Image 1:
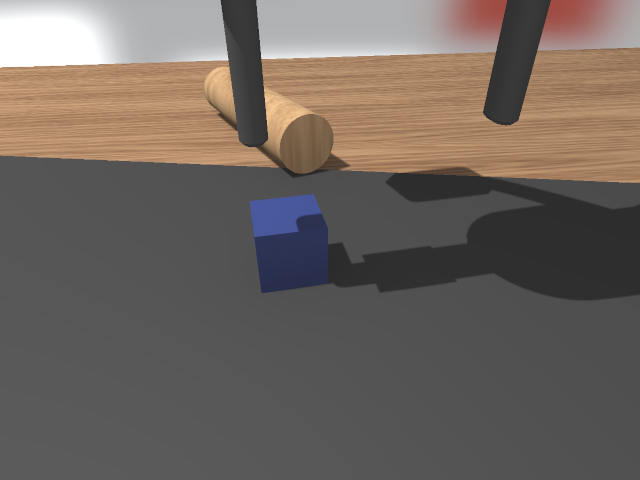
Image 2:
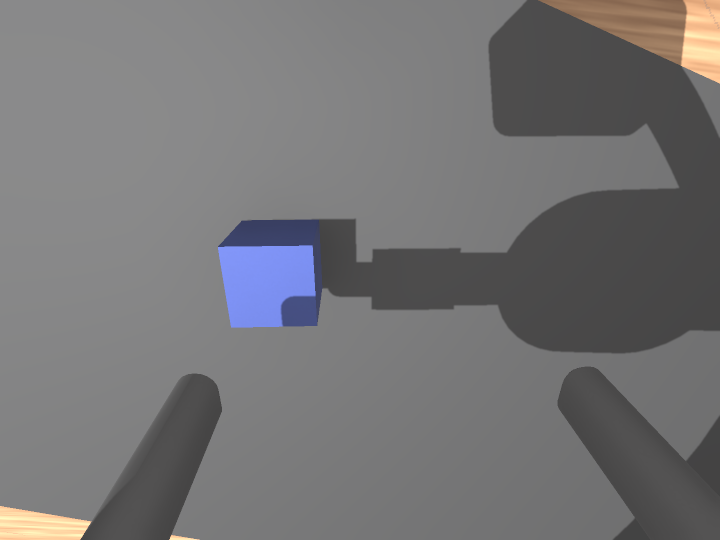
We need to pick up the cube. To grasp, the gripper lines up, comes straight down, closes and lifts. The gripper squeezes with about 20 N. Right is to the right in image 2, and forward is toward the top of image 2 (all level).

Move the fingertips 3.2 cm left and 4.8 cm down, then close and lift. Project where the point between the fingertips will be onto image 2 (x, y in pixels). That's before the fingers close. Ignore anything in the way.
[285, 296]

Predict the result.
It's held firmly, and lifts cleanly.

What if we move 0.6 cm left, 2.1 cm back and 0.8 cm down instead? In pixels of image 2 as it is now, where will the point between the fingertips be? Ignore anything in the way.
[364, 430]

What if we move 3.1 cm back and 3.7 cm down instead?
[377, 387]

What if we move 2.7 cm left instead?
[279, 392]
